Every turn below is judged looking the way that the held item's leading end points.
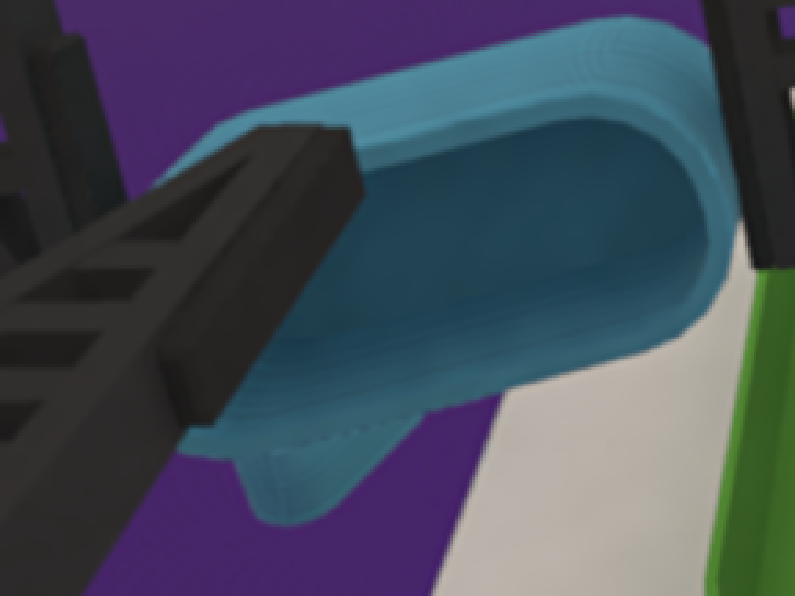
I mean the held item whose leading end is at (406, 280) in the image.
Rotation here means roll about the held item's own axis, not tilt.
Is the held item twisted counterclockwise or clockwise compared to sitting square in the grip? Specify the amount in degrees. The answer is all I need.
Clockwise, 7 degrees

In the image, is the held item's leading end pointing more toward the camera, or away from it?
Toward
